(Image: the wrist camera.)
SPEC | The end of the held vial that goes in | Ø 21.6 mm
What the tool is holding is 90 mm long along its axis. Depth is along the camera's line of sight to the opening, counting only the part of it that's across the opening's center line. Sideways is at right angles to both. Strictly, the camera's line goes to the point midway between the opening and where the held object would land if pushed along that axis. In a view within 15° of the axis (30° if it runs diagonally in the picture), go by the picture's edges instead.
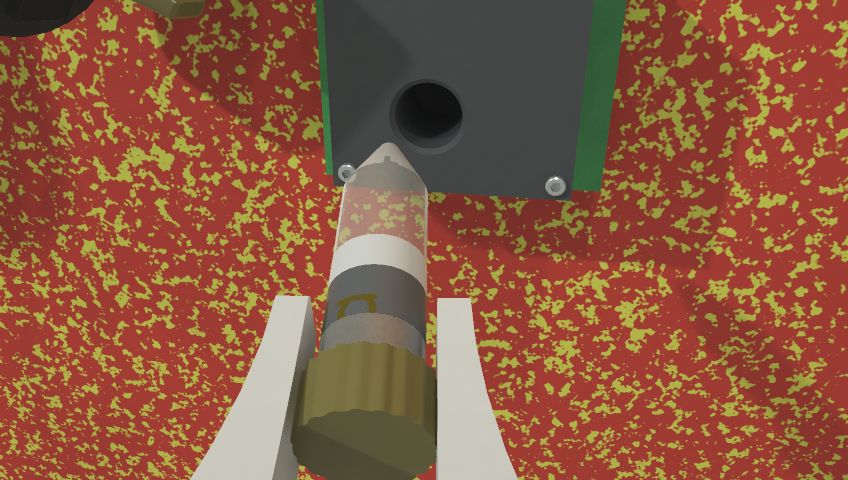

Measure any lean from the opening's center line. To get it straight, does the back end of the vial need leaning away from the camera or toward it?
Toward the camera

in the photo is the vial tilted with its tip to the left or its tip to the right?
left

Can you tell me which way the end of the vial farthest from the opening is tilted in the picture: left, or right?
Right

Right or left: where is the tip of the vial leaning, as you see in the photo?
left

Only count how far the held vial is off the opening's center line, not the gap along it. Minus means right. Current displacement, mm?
6.4 mm

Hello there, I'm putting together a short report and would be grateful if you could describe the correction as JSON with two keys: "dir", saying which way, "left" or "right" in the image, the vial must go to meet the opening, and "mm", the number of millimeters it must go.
{"dir": "right", "mm": 6.4}

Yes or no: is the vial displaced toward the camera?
Yes
